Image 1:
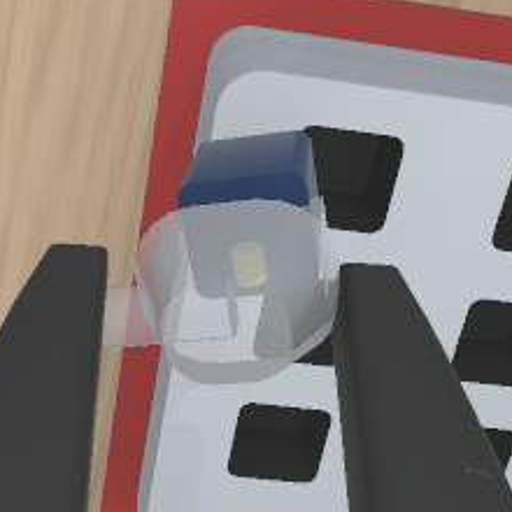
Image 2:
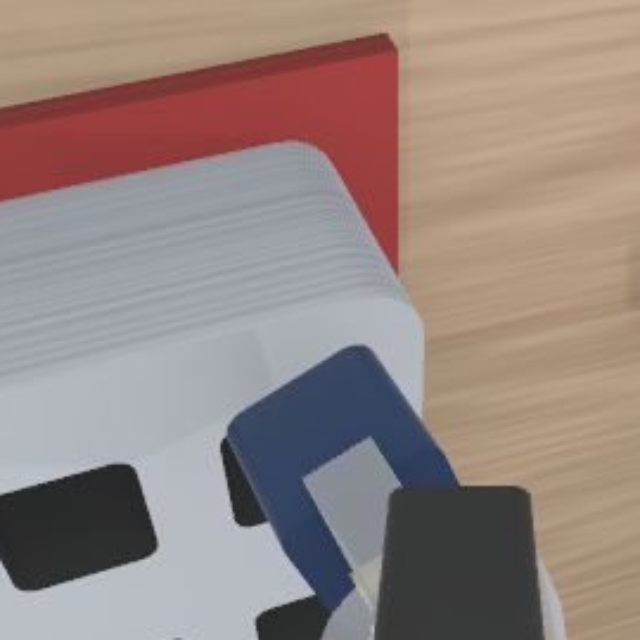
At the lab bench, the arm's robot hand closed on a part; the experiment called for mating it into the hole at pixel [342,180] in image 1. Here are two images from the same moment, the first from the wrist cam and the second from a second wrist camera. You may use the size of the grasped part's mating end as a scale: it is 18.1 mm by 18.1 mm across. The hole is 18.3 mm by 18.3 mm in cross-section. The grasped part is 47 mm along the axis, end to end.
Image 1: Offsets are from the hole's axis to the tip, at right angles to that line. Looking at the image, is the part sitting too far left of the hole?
Yes

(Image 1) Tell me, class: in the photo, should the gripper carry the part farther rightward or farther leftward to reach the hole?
It should carry it farther rightward.

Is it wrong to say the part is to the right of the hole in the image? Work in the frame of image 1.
Yes

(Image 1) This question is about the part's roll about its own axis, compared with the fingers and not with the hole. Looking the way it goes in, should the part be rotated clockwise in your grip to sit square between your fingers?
Yes

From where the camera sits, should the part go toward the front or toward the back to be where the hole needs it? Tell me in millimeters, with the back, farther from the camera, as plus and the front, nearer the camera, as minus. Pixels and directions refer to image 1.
+8.1 mm

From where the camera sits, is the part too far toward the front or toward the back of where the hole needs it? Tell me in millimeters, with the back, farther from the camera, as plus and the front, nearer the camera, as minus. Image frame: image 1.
-8.1 mm

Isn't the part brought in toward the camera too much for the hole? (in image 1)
Yes

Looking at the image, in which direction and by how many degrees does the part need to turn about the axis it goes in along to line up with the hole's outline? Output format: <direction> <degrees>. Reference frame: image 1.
clockwise 19

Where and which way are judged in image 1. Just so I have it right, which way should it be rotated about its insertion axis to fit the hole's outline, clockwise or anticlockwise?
Clockwise

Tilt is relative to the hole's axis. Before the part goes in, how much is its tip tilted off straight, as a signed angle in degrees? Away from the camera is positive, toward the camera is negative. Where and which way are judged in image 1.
+5°

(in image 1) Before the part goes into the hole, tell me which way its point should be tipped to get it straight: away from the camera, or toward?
Toward

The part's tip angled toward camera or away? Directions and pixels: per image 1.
away

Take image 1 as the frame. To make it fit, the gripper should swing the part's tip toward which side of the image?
Left

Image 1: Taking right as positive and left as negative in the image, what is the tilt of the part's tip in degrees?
9°
